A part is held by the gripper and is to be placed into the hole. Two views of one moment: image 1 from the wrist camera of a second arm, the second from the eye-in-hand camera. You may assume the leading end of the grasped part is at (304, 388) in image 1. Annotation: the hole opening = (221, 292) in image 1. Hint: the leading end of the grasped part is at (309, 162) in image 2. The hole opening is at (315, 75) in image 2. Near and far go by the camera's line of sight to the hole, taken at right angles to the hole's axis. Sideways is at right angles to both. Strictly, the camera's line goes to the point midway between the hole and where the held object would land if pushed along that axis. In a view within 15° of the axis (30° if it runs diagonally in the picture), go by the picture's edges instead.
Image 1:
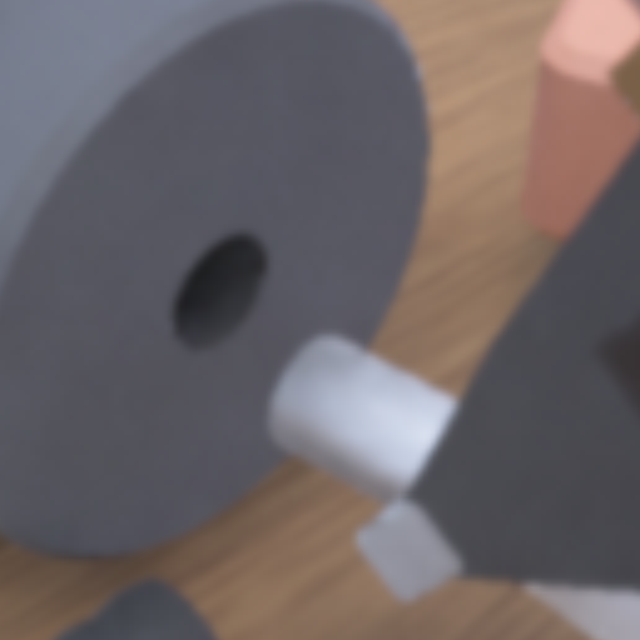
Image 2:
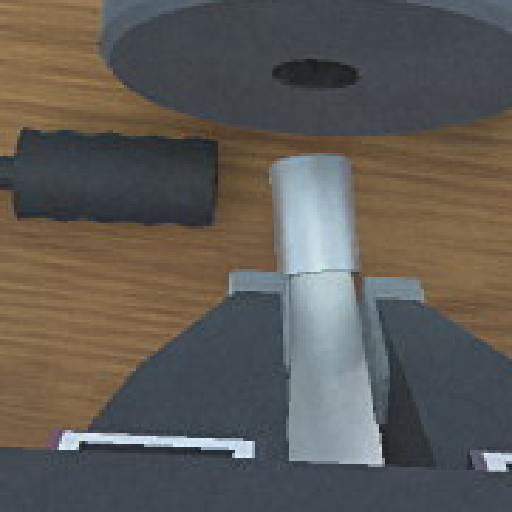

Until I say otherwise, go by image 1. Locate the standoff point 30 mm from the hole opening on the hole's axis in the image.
(463, 456)
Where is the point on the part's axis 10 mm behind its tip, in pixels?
(392, 437)
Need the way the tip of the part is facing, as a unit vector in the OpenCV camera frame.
[-0.78, -0.41, 0.47]
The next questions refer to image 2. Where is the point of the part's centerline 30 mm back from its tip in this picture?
(329, 381)
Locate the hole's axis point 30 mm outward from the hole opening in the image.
(307, 290)
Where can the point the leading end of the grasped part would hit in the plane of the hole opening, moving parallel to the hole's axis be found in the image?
(312, 85)
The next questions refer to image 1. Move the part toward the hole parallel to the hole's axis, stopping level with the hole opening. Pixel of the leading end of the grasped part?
(220, 330)
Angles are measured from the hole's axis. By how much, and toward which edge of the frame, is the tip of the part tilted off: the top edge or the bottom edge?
5.3° toward the bottom edge
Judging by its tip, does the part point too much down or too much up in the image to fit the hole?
down
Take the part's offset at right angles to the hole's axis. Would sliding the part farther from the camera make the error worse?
Yes
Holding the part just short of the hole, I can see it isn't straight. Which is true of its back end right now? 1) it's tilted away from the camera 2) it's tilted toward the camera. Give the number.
1
